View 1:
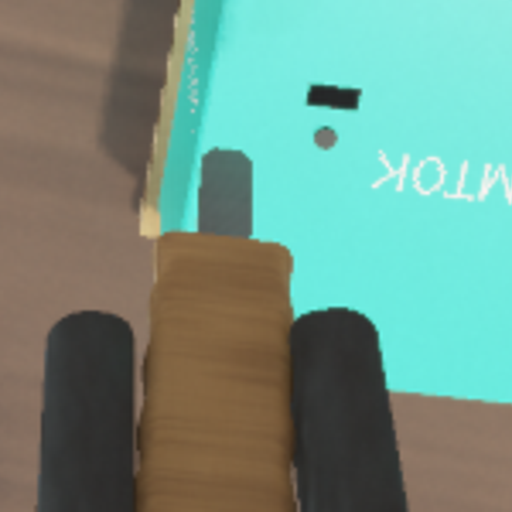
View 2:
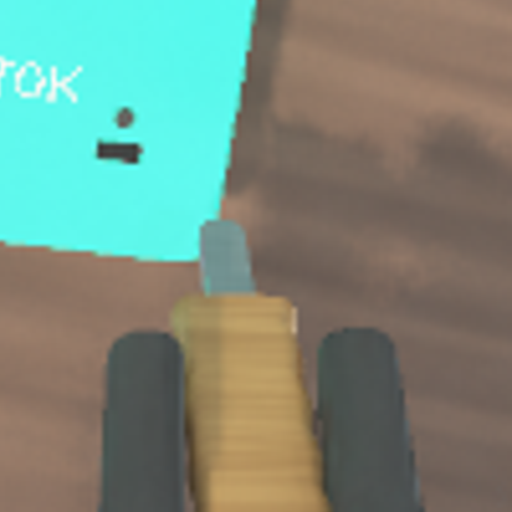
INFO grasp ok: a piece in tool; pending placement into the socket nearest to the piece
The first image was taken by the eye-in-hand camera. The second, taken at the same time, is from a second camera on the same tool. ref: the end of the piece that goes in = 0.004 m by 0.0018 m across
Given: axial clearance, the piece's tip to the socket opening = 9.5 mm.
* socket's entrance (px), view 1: (333, 97)
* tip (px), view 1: (226, 153)
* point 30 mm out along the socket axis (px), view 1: (374, 350)
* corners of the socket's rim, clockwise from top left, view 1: (310, 83), (361, 89), (356, 111), (305, 104)
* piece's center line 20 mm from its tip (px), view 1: (220, 328)
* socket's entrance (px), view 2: (118, 152)
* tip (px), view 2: (218, 223)
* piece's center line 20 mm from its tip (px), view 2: (241, 375)
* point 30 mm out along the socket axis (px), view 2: (107, 367)
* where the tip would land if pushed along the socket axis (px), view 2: (216, 163)
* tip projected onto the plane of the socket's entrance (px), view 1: (221, 84)
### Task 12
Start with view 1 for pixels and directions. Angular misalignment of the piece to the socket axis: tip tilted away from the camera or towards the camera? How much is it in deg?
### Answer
1 degree away
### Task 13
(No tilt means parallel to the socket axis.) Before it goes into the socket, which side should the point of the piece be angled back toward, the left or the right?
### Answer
It should be angled back toward the left.
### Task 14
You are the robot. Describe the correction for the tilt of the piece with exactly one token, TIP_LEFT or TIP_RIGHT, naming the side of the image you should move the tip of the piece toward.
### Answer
TIP_LEFT
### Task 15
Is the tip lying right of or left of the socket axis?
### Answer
left
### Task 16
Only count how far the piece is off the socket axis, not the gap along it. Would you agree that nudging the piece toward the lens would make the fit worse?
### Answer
Yes
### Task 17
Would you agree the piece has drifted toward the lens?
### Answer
Yes
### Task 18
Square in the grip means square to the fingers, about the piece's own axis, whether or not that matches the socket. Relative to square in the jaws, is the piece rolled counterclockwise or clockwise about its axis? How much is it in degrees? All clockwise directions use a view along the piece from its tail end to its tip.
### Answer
6 degrees clockwise
